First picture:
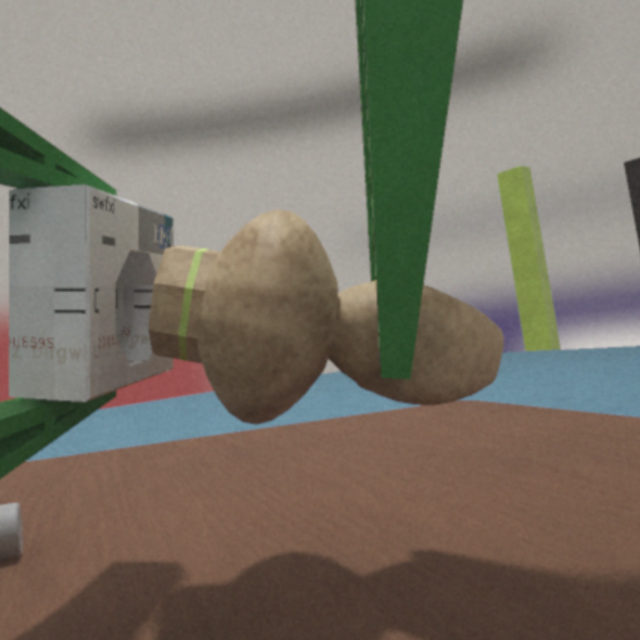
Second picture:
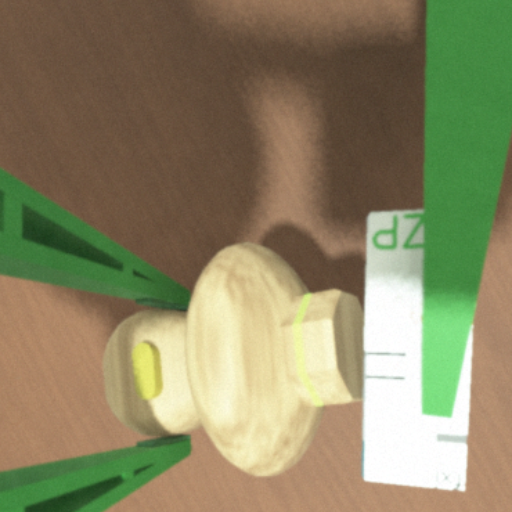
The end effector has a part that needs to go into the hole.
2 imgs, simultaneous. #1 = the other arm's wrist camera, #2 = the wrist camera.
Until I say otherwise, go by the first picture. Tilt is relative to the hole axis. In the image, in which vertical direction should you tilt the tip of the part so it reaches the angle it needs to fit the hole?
Down

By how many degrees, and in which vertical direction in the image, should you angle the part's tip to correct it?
9° down
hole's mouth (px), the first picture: (140, 307)
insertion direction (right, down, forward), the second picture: [0.95, 0.04, -0.32]
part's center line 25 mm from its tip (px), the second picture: (247, 361)
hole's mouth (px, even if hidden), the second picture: (382, 345)
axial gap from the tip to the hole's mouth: 5.1 mm
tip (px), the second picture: (354, 345)
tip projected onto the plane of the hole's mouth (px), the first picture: (140, 298)
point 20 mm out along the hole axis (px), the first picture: (233, 308)
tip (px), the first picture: (163, 298)
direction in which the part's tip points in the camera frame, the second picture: [0.87, -0.10, -0.48]

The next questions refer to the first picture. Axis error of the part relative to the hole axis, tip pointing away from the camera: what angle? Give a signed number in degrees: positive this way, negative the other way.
-10

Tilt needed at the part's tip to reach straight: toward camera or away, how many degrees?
Away, 10°
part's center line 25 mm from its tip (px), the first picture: (284, 318)
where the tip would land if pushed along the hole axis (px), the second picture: (380, 346)
